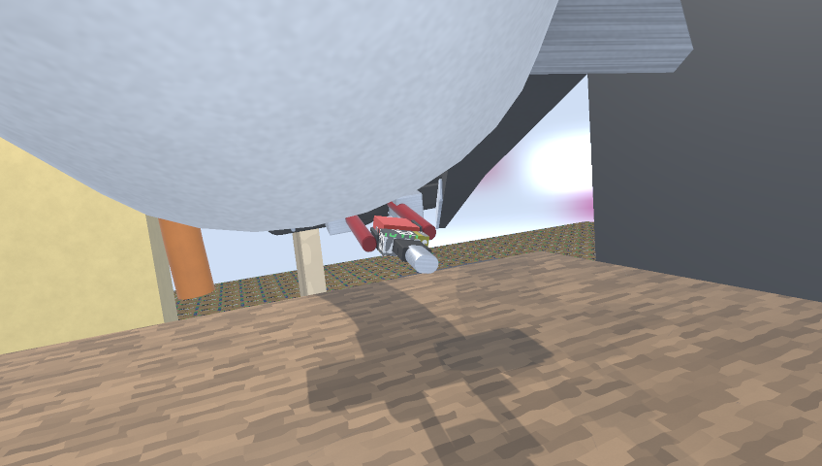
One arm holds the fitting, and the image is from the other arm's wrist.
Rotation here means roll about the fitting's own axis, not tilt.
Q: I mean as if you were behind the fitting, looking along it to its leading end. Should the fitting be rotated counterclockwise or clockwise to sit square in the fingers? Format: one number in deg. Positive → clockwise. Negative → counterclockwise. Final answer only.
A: +14.5

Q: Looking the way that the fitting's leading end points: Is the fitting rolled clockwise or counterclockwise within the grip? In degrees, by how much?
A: counterclockwise, 14.5 degrees

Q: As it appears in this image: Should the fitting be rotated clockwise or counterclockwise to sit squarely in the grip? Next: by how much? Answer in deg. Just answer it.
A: counterclockwise, 14.5 degrees

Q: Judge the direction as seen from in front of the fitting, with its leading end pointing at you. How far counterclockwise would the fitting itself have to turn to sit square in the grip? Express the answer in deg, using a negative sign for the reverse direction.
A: +14.5

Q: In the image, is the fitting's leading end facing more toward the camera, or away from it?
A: toward
